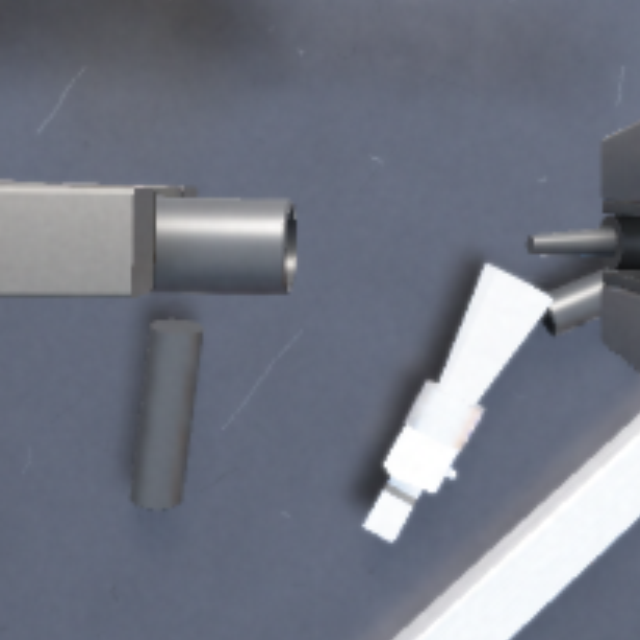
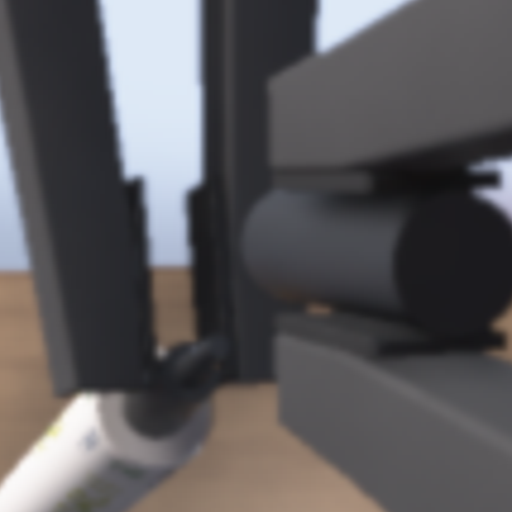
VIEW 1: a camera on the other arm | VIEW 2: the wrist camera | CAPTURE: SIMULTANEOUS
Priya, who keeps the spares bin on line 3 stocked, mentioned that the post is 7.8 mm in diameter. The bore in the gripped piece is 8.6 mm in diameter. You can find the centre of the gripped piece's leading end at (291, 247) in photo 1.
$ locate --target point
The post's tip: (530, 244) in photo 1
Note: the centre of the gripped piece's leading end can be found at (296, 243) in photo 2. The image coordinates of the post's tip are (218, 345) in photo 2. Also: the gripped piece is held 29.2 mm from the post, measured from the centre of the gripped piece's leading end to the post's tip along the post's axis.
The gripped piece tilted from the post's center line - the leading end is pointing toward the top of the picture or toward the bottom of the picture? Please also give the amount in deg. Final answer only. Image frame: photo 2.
21 deg up
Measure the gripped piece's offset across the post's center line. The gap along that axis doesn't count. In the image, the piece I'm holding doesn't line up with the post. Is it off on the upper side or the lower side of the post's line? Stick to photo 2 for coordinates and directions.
upper
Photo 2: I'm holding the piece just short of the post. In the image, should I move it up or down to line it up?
down
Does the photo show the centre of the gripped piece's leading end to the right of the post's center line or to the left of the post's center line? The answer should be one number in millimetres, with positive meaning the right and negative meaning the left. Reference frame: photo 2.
-0.9
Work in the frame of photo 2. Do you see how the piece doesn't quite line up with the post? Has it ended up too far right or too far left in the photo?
It's ended up too far left.
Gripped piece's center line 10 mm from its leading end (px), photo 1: (196, 245)
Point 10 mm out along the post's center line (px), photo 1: (452, 247)
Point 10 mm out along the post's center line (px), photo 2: (245, 318)
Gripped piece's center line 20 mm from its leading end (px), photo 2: (373, 253)
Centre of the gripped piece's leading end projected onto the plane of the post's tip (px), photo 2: (209, 330)
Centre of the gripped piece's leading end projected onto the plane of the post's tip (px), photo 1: (535, 239)
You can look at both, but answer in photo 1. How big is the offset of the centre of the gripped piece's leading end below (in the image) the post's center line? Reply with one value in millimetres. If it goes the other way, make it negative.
-0.6
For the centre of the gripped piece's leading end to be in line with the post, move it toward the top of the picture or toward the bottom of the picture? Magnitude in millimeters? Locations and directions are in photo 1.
0.6 mm down
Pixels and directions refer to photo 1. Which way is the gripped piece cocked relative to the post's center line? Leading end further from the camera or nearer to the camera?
Nearer
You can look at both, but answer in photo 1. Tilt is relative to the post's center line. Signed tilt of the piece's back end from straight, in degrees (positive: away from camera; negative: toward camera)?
+20°
